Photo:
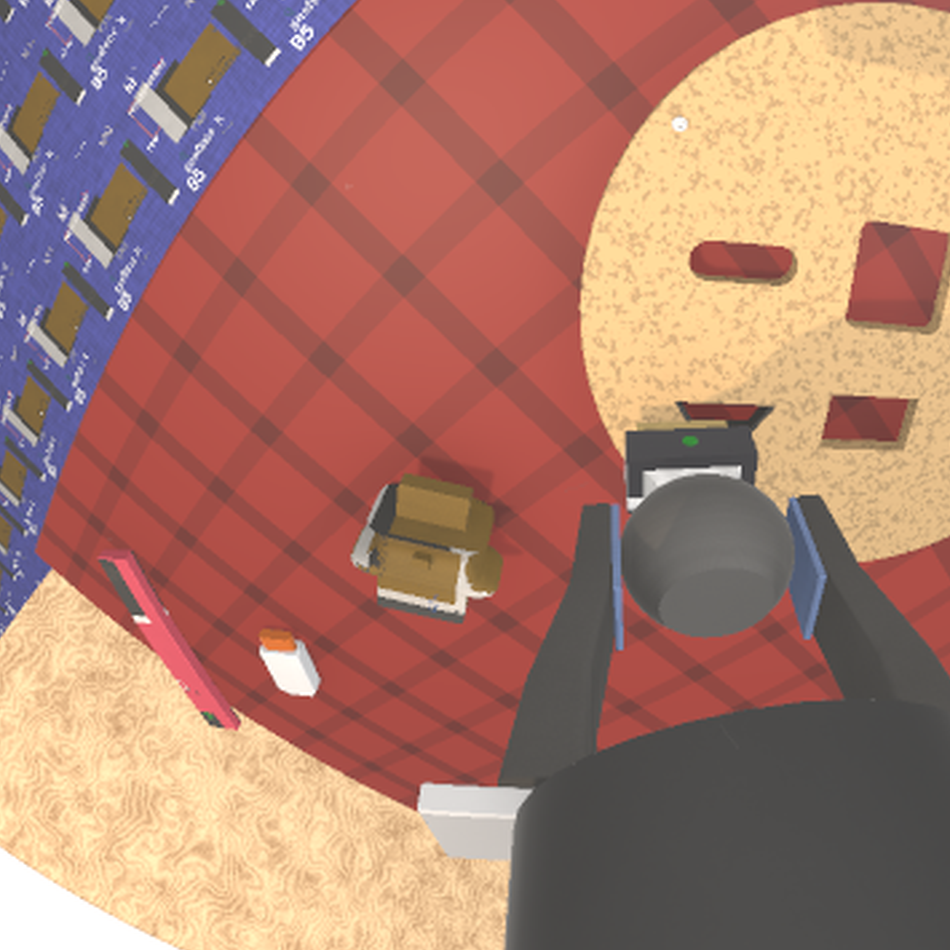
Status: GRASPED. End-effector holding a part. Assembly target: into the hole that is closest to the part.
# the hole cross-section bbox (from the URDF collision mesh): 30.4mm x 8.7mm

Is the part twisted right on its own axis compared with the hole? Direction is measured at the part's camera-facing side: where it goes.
no
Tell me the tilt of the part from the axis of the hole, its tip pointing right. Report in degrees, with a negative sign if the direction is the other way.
-1
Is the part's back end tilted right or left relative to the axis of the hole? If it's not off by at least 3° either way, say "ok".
ok
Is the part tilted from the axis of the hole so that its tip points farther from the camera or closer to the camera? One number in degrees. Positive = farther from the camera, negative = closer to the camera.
-3
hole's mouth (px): [724, 417]
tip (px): [680, 431]
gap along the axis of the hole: 1.3 mm
